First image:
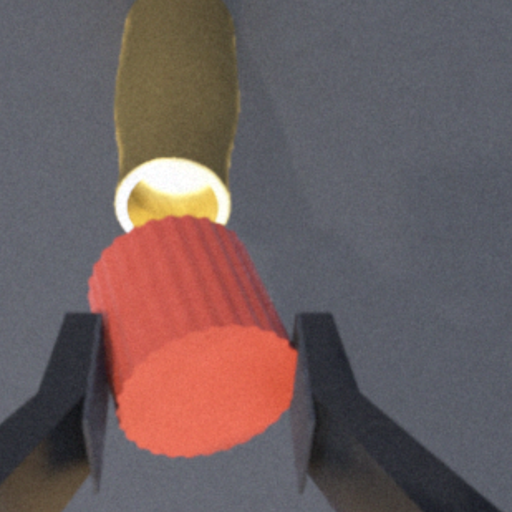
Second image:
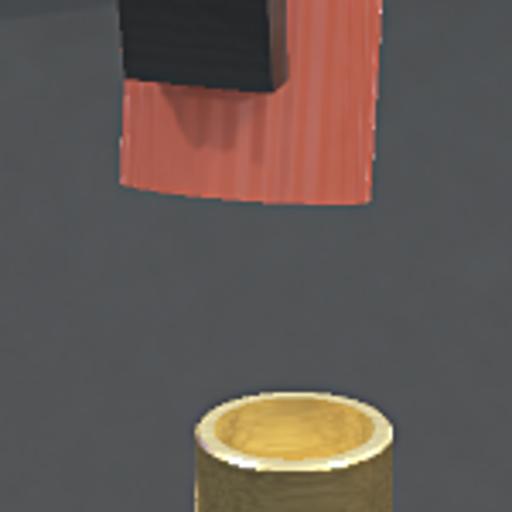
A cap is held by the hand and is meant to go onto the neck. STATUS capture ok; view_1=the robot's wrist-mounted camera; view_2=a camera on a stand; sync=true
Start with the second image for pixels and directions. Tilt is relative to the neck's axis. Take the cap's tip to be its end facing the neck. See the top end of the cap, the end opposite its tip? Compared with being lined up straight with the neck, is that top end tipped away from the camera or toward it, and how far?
Away from the camera, 14 degrees.
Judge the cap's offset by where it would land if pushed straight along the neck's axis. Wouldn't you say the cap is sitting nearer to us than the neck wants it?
No
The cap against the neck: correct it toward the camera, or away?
toward the camera
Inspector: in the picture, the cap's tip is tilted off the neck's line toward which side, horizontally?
Left
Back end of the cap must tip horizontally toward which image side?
Left
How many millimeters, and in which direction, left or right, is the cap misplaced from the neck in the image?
5 mm, left
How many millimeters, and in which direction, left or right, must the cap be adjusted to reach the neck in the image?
5 mm, right
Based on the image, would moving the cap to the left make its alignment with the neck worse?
Yes
